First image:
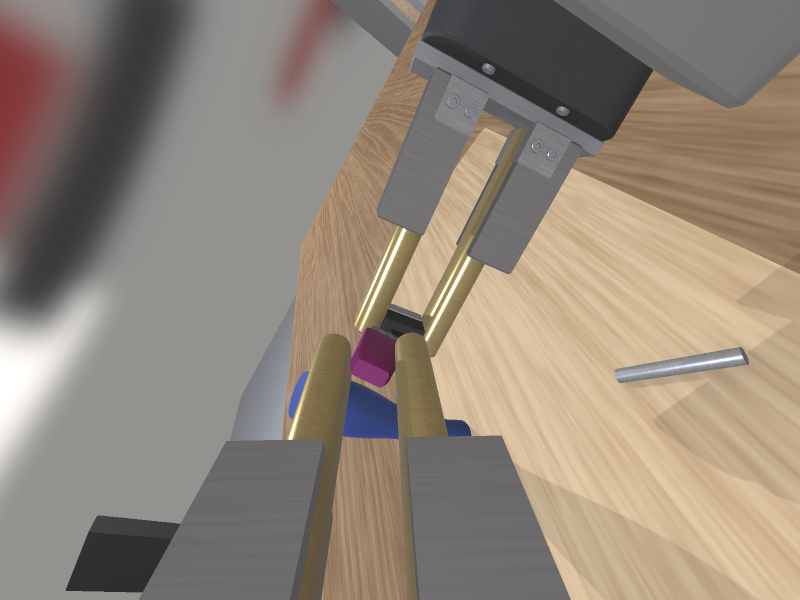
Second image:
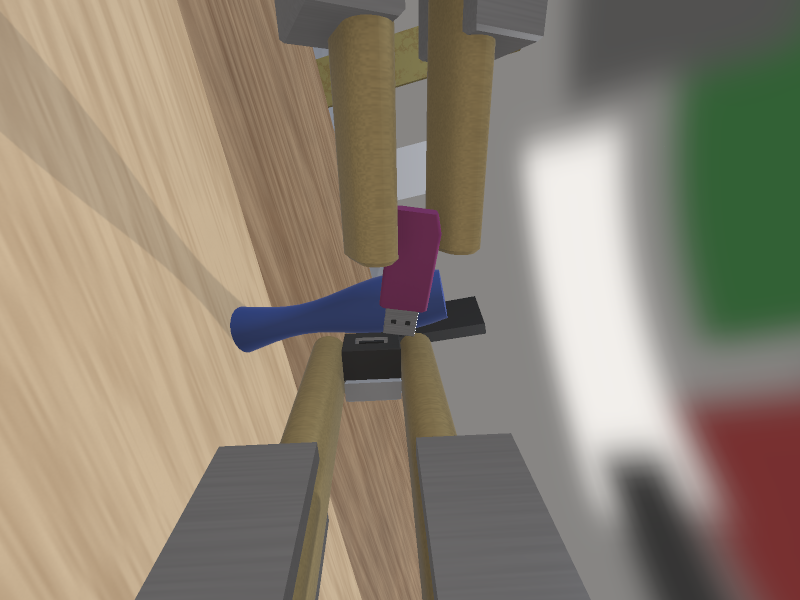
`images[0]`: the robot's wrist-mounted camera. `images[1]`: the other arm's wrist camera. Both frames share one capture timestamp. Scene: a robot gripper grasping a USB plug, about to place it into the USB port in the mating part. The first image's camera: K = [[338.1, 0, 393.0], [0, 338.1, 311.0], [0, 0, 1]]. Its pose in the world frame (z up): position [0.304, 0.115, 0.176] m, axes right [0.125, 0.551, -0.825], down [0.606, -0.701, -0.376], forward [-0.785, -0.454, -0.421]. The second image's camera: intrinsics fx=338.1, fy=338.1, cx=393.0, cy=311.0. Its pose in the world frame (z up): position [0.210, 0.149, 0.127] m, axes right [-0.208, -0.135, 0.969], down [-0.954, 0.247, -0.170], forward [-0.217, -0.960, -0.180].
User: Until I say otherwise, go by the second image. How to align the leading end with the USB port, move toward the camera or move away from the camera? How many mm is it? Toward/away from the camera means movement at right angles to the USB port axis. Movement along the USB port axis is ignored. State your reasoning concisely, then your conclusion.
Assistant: The second image: leading end at (398, 332), USB port at (371, 340)
The first image: leading end at (381, 333), USB port at (400, 336)
Let g be the gap along the axis, d the offset away from the second image's camera, and s the offset to the right in the second image
s ≈ 10.6 mm
In the second image it looks 2.6 mm out along the axis: 0.89 g + 0.46 d - 0.02 s = 2.6
In the first image it looks -2.6 mm out along the axis: 0.48 g + 0.77 d - 0.43 s = -2.6
Solving: g = 2.7 mm, d = 0.8 mm
Answer: toward, 0.8 mm
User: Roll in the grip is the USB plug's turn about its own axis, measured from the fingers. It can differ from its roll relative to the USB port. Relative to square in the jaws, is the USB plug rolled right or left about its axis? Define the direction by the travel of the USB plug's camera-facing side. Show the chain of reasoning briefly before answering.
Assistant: Across its leading end, its midline runs from (383, 330) to (414, 333)
Square in the fingers, that would run from (384, 334) to (412, 329)
So it's rolled about 27° left
Answer: left
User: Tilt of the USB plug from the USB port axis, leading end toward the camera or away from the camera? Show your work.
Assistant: If it were straight, the USB plug would be seen about 64° from end-on
It's seen about 58° from end-on
Its rear end leans 64 - 58 = 6° toward the camera, so its leading end points away from the camera
Answer: away
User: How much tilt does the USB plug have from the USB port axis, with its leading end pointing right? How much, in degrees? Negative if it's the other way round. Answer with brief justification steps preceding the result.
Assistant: Leading end at (398, 332)
30 mm back along its center line: (409, 258)
If it were straight, that would be at (397, 255)
The difference has a component of 12.0 px right
At about 2.87 px/mm, that's 12.0 / 2.87 = 4.2 mm
Its rear end leans asin(4.2 / 30) = 8° that way, so its leading end points left
Answer: -8
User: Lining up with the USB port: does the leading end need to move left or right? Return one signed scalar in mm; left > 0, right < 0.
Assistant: +10.6
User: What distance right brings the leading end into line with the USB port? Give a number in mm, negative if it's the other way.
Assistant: -10.6
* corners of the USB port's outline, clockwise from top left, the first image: (391, 328), (413, 336), (409, 344), (387, 336)
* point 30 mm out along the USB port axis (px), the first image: (404, 369)
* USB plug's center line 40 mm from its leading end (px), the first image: (372, 366)
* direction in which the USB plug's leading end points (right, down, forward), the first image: [0.05, -0.26, 0.96]
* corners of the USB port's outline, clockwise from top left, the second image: (355, 338), (387, 336), (387, 342), (354, 344)
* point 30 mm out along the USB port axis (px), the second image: (367, 264)
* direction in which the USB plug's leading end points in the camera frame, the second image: [-0.12, 0.87, 0.48]
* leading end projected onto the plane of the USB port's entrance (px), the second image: (398, 338)
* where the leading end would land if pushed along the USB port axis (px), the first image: (381, 331)
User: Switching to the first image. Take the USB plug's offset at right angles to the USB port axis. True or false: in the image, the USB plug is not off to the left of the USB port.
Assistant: False
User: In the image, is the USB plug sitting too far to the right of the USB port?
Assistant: No
